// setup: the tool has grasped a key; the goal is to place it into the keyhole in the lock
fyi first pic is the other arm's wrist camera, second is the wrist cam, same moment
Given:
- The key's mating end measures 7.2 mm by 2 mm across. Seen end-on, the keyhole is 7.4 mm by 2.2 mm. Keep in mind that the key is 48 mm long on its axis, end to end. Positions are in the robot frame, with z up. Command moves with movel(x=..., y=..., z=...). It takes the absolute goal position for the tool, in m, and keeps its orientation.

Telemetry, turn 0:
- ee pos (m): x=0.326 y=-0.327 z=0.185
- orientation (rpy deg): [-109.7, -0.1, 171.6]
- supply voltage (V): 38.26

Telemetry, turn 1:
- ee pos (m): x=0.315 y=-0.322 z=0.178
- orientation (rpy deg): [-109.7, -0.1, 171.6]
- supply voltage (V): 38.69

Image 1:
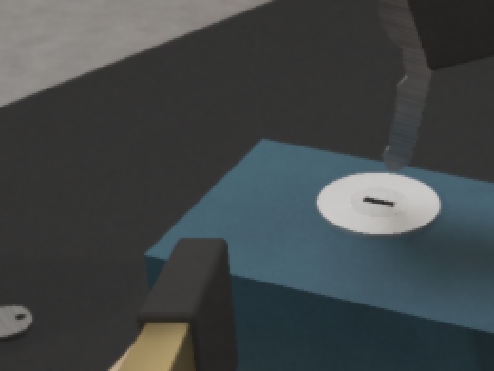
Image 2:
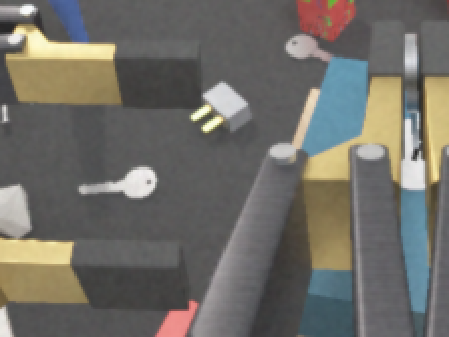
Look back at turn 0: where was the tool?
x=0.326 y=-0.327 z=0.185

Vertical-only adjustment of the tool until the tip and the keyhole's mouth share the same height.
movel(x=0.315, y=-0.322, z=0.169)
